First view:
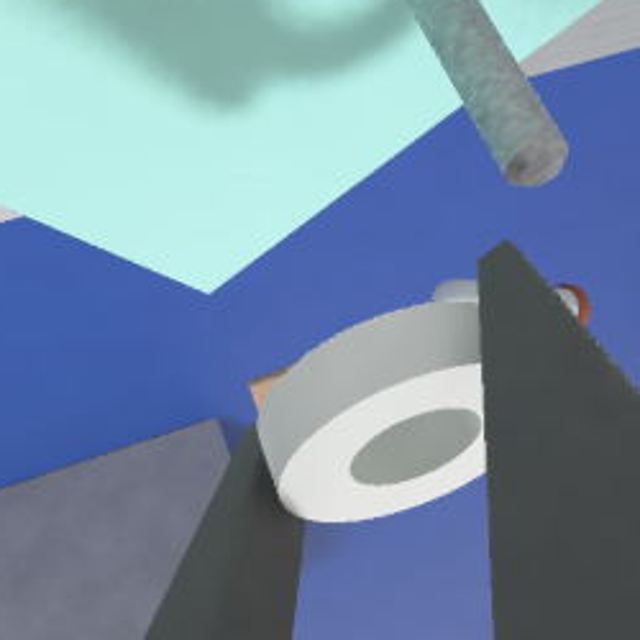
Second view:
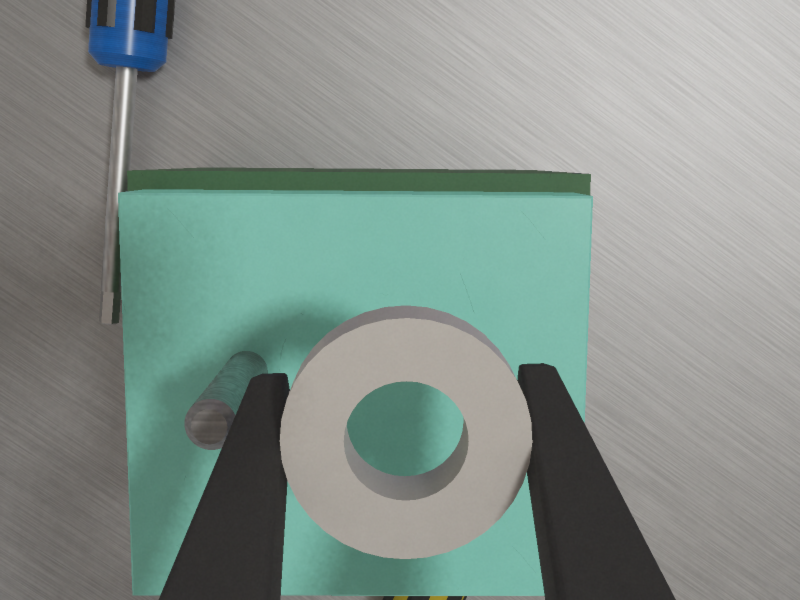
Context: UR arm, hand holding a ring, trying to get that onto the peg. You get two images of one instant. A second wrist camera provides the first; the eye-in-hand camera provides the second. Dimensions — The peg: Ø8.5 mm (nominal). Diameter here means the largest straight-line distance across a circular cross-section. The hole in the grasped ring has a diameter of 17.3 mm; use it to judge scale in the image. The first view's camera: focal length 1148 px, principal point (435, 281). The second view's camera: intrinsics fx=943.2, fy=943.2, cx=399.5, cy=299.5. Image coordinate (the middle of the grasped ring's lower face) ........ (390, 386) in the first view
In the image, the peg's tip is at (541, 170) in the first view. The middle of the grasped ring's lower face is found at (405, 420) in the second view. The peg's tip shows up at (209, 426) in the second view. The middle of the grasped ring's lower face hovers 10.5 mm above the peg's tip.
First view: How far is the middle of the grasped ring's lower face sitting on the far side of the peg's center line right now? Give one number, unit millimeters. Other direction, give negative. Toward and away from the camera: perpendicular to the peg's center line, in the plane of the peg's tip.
12
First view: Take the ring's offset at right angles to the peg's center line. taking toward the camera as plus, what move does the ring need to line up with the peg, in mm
+12 mm
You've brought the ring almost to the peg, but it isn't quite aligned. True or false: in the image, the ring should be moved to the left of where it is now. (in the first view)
False
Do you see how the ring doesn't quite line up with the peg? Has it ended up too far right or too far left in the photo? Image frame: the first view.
It's ended up too far left.
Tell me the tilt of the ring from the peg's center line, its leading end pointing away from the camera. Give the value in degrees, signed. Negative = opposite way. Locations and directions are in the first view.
2
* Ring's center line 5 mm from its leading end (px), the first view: (404, 419)
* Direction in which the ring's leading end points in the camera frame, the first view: [-0.37, -0.77, 0.52]
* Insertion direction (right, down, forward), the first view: [-0.39, -0.78, 0.49]
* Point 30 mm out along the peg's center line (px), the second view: (164, 492)
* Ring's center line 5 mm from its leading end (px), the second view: (405, 431)
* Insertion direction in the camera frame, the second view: [-0.01, -0.15, 0.99]
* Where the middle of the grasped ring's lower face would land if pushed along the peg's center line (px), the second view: (404, 402)
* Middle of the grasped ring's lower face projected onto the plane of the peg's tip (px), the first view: (361, 319)
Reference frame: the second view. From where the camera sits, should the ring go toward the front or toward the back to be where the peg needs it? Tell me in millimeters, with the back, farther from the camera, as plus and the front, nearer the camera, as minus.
+13 mm
